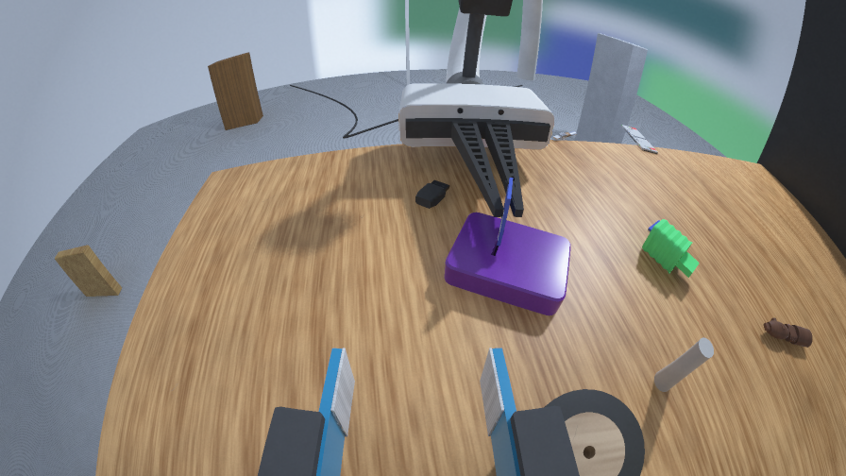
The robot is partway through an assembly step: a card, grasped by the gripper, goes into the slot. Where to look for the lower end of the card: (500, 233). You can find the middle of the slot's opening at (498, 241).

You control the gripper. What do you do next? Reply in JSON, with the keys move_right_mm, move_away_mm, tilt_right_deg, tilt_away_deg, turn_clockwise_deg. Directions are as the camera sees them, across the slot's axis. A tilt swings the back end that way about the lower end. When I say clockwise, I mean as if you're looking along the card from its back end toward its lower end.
{"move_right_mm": -0.2, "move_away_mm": -3.9, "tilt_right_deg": 0, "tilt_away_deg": -3, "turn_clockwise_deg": 7}

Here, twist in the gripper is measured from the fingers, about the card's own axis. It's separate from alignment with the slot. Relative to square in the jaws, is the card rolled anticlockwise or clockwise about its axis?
clockwise
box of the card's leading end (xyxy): [496, 221, 503, 246]
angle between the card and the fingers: 85°
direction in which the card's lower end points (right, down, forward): [-0.02, 0.75, 0.66]
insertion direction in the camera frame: [0.00, 0.71, 0.70]
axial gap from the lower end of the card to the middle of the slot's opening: 3.4 mm
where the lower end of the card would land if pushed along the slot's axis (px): (499, 237)
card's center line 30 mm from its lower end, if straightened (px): (509, 192)
